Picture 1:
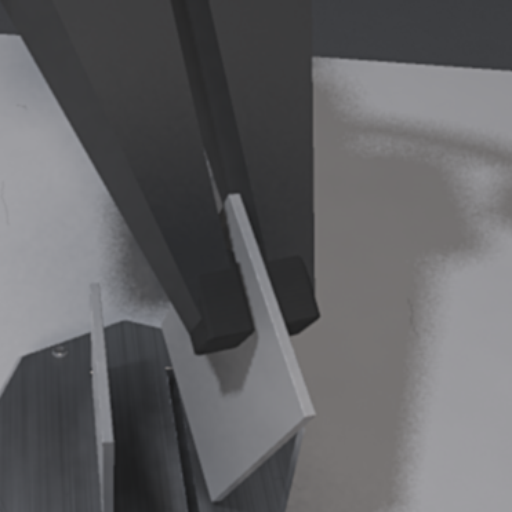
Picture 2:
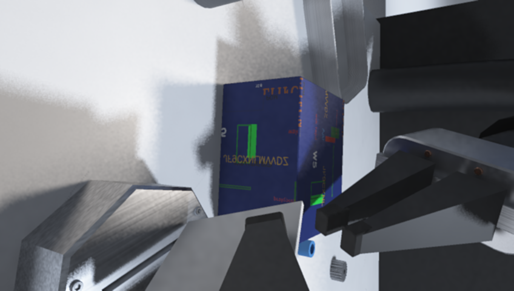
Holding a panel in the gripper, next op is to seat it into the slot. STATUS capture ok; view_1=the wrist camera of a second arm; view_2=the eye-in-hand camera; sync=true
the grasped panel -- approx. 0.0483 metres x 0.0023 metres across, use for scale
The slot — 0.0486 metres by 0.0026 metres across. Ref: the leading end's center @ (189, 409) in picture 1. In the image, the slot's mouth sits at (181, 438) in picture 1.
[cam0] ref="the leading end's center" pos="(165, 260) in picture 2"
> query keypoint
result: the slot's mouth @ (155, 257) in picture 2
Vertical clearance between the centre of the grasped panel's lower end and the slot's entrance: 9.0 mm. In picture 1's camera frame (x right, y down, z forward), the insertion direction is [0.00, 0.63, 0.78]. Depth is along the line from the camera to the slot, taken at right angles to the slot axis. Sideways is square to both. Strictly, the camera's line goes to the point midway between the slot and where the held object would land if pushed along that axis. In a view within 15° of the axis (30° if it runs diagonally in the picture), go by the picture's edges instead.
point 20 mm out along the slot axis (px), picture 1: (187, 387)
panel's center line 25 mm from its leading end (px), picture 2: (222, 252)
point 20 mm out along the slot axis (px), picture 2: (190, 267)
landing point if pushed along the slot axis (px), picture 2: (150, 256)
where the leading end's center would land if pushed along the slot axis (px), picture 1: (186, 431)
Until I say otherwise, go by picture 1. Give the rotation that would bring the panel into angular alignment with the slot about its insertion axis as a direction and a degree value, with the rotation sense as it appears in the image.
clockwise 11.3 deg
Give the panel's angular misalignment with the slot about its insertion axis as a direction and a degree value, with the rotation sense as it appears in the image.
anticlockwise 11.3 deg
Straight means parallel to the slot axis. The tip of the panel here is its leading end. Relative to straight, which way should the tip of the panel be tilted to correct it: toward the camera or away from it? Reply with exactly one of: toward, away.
toward
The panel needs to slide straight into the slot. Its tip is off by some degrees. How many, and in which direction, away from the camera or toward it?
14.1 degrees, away from the camera.
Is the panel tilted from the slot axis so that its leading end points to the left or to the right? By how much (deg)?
13.4° left
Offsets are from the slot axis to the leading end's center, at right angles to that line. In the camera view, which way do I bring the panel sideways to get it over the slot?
To the left
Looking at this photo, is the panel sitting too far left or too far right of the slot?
It's sitting too far right.
